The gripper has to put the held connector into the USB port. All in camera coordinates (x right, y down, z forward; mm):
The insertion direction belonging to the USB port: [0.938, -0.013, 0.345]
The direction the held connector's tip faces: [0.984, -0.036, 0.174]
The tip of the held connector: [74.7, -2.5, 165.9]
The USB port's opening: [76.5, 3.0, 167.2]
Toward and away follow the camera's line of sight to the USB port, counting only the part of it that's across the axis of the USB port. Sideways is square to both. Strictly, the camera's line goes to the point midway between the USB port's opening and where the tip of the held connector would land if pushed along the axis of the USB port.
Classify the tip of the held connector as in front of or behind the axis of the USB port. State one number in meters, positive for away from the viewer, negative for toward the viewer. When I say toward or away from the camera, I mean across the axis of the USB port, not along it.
-0.0007
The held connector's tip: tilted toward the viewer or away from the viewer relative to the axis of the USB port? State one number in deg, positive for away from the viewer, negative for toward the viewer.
-10
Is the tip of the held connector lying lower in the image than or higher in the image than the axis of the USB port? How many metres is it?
Higher, 0.0056 m
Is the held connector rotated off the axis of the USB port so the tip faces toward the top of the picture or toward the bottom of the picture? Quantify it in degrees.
Up, 1°
